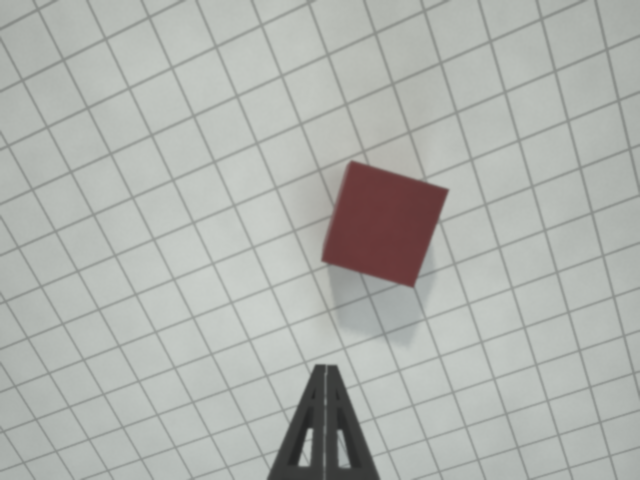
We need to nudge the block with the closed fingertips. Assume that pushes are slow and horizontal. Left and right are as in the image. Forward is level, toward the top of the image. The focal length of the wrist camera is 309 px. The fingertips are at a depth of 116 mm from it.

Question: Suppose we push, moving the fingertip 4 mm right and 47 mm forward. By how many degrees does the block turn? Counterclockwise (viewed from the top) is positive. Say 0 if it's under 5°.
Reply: -8
